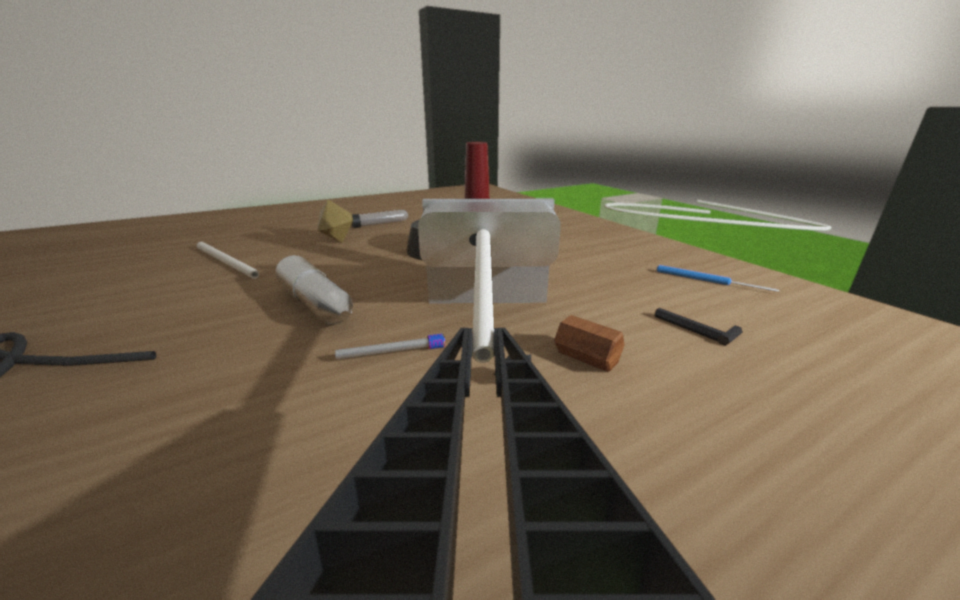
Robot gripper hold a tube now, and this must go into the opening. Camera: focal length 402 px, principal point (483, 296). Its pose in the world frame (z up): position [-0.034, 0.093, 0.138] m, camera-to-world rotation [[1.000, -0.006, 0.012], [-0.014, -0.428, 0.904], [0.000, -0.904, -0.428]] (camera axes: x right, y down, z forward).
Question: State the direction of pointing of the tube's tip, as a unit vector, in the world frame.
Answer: [0.01, 1.00, 0.04]

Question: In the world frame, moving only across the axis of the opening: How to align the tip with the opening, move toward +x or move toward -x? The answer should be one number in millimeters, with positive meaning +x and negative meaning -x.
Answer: -5

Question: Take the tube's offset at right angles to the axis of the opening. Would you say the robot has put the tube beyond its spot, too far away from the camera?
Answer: No

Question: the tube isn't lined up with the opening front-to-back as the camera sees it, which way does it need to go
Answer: back, away from the camera

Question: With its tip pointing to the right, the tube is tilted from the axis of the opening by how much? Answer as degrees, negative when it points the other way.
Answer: 1

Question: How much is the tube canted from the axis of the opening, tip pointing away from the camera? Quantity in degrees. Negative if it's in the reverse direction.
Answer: -2

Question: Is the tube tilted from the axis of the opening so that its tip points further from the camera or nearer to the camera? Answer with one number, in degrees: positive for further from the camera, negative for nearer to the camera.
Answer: -2

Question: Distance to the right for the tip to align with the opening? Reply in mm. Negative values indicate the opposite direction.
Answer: -5
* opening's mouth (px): (475, 239)
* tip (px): (483, 235)
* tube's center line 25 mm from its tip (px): (483, 249)
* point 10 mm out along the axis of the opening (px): (475, 244)
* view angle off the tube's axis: 19°
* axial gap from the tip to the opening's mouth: 1 mm
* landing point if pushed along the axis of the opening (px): (483, 235)
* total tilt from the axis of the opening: 3°
